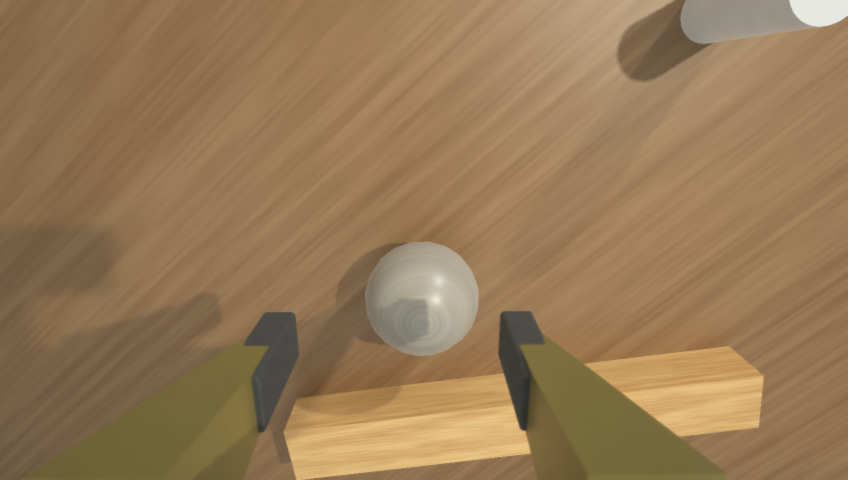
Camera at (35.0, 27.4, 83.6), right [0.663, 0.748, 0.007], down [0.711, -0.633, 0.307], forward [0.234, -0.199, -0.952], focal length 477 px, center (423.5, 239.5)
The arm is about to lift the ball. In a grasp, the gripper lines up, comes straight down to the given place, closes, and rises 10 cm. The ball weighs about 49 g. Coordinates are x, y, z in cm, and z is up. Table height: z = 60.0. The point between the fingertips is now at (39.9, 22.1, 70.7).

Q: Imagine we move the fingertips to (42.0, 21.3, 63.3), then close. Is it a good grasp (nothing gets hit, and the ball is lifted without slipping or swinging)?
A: Yes

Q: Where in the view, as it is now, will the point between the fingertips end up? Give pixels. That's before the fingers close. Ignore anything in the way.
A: (422, 295)

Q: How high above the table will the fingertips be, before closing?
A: 3.3 cm

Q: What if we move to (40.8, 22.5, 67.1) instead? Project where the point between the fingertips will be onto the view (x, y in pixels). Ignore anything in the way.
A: (426, 298)

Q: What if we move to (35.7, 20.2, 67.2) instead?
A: (283, 241)

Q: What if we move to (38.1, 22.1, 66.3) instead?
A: (371, 246)

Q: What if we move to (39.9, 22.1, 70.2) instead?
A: (399, 327)
